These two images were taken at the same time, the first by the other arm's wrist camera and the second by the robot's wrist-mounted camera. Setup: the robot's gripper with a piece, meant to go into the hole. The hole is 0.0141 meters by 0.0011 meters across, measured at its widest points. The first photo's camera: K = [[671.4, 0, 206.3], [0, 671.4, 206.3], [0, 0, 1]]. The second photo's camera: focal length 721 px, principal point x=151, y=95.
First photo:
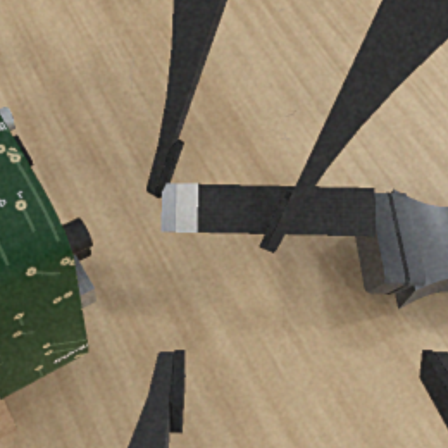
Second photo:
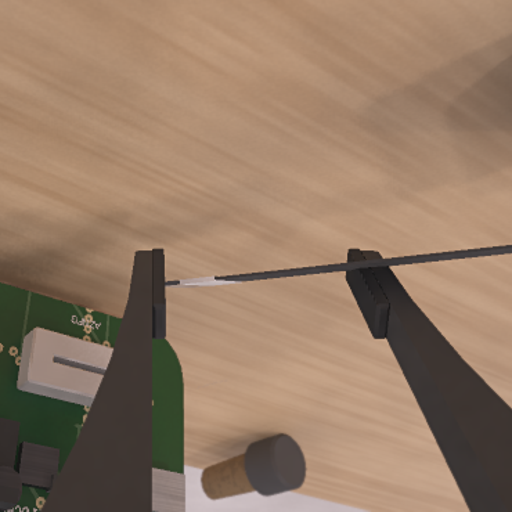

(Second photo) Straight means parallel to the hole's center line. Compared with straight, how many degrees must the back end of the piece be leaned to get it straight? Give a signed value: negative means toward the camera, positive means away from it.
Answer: -22°
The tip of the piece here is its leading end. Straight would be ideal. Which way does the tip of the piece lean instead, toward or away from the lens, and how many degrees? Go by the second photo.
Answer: Toward the lens, 22°
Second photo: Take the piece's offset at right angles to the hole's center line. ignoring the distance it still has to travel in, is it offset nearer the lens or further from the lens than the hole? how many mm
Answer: further from the lens, 2.7 mm
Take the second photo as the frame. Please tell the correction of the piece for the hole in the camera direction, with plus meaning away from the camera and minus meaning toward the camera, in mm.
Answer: -2.7 mm
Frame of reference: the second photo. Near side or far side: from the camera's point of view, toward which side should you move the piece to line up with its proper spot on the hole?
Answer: Near side
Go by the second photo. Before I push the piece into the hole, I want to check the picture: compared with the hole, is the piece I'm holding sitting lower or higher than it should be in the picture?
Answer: higher
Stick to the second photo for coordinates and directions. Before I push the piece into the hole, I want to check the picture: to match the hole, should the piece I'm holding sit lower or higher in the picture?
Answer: lower
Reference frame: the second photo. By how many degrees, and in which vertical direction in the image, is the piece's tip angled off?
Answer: 26° up
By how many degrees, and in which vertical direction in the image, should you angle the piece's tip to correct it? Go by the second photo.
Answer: 26° down
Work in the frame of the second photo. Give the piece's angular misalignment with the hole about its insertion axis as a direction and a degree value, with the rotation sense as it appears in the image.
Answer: anticlockwise 23 deg
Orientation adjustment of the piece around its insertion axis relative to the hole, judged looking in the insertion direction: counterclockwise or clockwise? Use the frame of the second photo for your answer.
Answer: clockwise
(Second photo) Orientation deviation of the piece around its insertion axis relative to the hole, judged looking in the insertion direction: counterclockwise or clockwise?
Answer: counterclockwise
